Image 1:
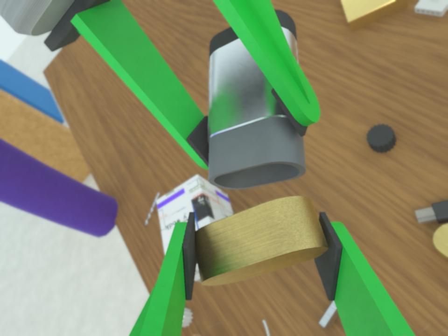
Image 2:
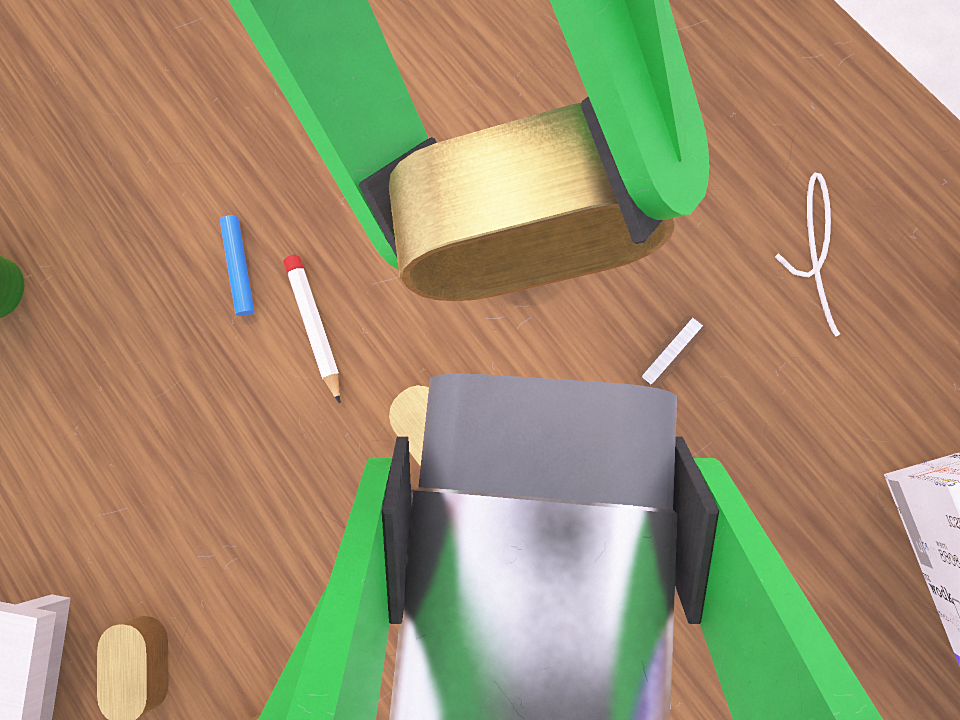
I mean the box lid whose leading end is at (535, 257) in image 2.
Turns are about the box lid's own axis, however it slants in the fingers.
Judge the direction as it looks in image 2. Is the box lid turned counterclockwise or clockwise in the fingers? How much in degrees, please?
27 deg clockwise
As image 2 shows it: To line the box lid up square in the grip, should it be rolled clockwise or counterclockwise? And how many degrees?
27 deg counterclockwise
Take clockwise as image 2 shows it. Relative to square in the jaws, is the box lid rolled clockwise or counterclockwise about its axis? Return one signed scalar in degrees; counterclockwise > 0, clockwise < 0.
-27
